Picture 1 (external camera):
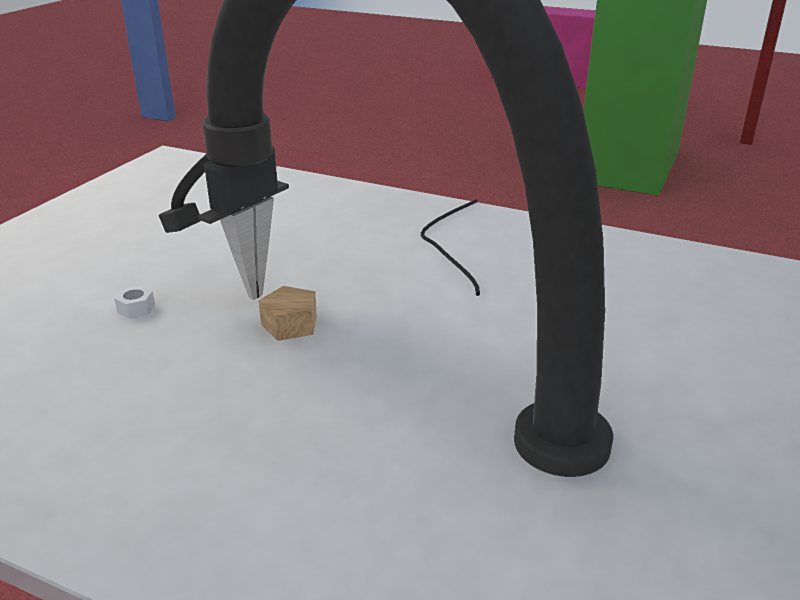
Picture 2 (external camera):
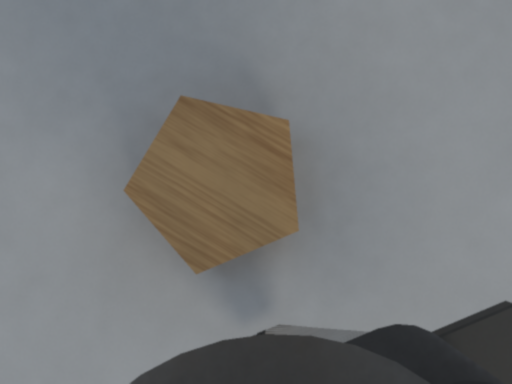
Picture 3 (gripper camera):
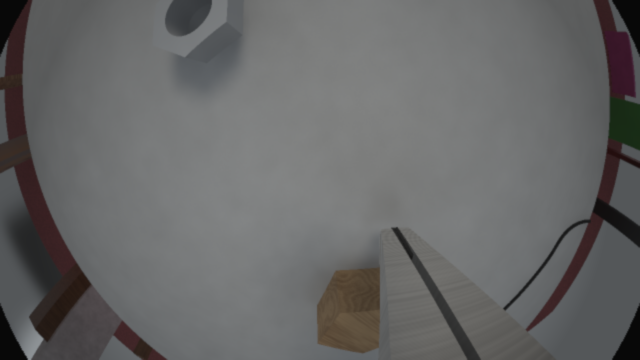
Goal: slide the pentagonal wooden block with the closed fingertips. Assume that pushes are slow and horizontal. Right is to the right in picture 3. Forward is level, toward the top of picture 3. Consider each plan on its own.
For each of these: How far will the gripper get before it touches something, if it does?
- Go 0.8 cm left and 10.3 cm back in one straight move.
About 3.1 cm
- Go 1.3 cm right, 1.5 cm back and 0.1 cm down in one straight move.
All the way
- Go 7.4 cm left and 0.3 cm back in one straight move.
All the way
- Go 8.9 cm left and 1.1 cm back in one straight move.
All the way
